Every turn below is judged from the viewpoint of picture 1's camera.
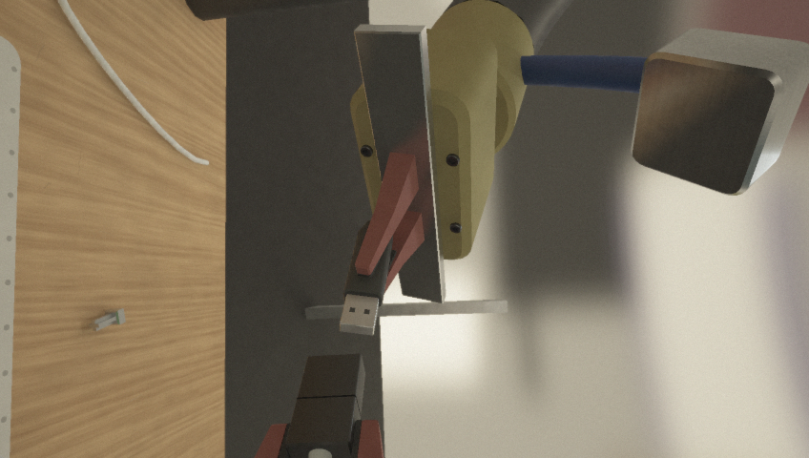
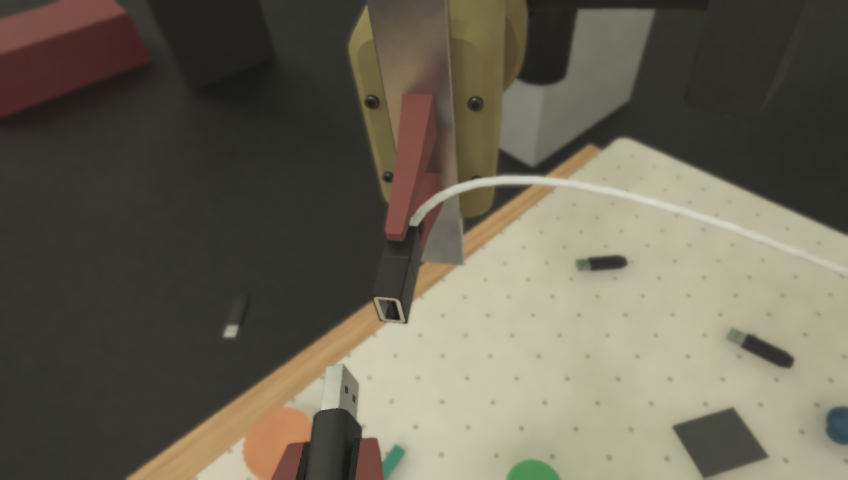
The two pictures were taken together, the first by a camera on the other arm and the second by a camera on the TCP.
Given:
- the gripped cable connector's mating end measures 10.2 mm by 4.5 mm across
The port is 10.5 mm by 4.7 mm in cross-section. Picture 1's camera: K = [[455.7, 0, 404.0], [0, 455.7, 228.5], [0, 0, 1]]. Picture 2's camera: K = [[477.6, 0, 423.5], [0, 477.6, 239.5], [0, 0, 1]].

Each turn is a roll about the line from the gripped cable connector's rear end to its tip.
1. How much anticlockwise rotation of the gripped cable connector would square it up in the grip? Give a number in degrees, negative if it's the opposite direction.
10
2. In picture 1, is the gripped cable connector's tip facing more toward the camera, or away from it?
toward
